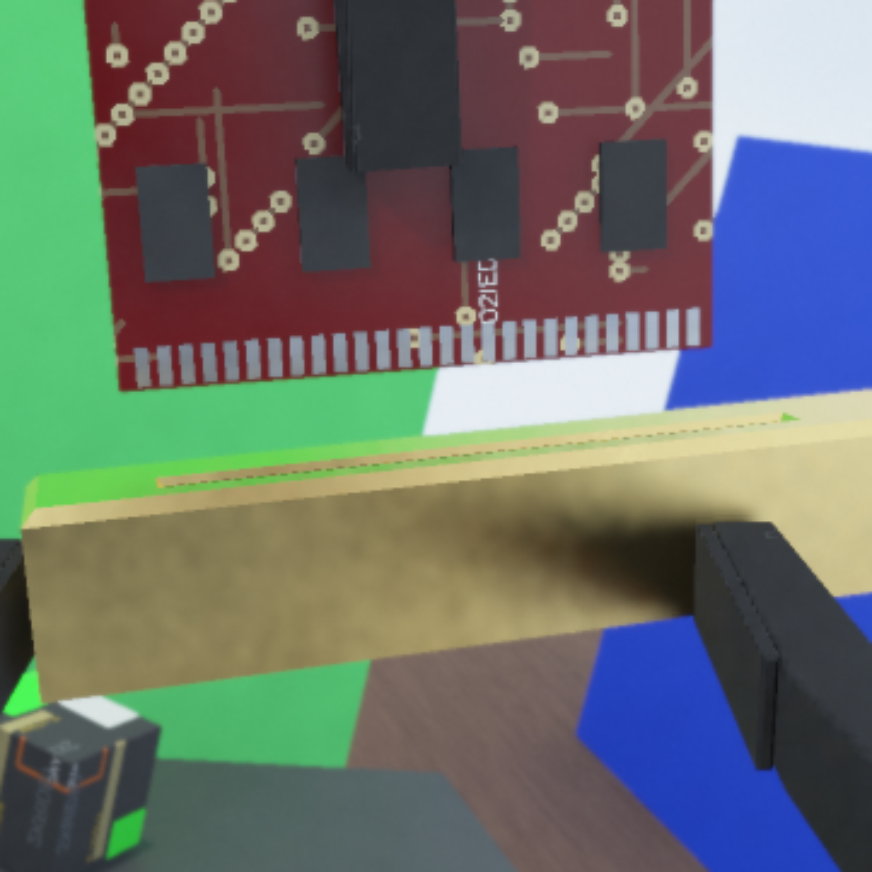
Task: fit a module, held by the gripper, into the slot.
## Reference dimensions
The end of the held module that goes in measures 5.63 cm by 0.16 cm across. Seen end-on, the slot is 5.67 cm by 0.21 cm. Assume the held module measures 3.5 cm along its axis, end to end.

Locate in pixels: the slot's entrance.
[489, 447]
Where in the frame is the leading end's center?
[423, 368]
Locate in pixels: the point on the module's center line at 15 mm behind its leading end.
[416, 207]
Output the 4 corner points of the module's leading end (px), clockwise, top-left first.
[128, 388], [698, 345], [704, 348], [128, 392]
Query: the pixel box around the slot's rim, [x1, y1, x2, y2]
[168, 414, 786, 484]
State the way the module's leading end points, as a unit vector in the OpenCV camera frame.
[0.04, 0.97, 0.23]
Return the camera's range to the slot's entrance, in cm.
12.4 cm
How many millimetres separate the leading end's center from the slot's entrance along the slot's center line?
6 mm
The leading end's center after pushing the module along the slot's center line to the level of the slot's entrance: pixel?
[426, 425]
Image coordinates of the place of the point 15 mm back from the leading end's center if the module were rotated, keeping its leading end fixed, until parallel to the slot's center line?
[415, 207]
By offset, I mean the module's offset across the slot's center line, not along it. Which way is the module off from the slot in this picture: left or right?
left
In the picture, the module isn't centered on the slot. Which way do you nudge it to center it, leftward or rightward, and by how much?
Rightward, 6 mm
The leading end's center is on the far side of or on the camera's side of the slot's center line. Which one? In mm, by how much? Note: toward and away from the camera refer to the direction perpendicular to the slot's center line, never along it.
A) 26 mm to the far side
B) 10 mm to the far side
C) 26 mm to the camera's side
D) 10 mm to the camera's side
B
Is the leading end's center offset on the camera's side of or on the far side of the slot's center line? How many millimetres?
Far side, 10 mm
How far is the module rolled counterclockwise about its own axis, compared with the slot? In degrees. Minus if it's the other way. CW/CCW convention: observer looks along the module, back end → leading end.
-4
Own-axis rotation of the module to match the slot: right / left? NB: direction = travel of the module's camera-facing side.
Right
